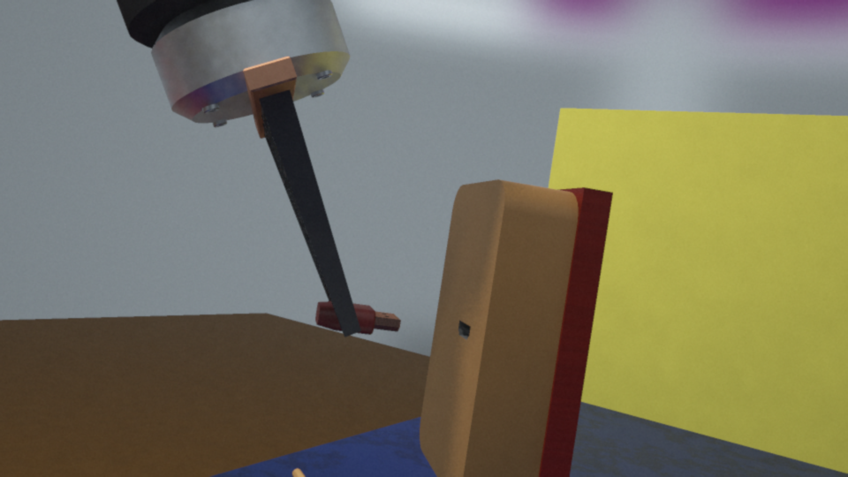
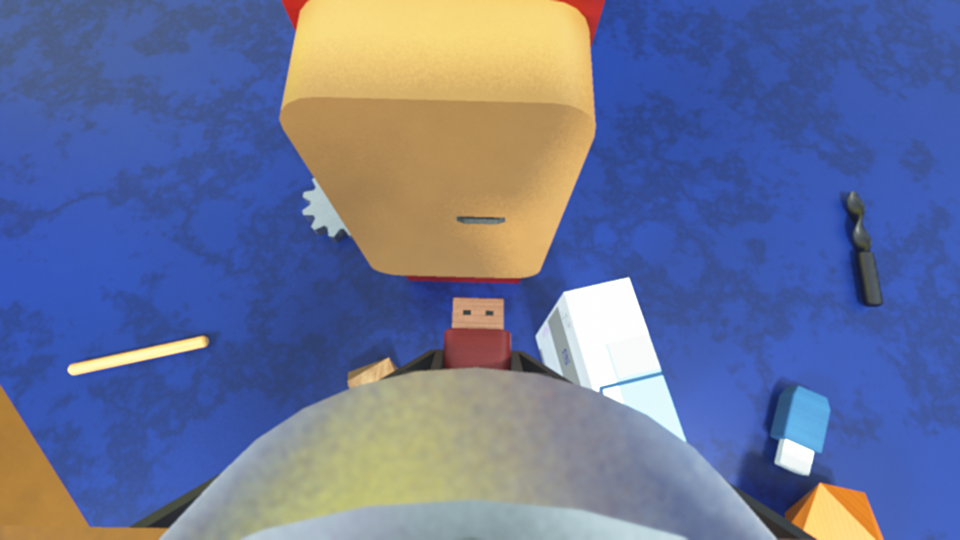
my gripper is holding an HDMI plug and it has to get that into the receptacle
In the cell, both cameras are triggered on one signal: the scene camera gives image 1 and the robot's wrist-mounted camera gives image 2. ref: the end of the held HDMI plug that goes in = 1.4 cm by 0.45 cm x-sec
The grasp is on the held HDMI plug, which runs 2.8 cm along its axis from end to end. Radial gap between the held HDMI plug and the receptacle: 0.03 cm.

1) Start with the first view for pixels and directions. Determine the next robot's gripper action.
It's lined up and straight, so guide it straight in.
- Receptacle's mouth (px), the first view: (463, 330)
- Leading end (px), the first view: (396, 323)
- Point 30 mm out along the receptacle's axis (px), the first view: (381, 320)
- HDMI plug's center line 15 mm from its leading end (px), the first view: (354, 317)
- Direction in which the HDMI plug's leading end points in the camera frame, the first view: [0.97, 0.15, 0.21]
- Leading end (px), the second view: (478, 300)
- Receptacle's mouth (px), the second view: (480, 220)
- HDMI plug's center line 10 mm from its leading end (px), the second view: (477, 335)
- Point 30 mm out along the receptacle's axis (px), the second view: (478, 318)
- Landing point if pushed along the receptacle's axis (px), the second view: (480, 221)
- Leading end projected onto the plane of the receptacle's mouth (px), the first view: (463, 331)
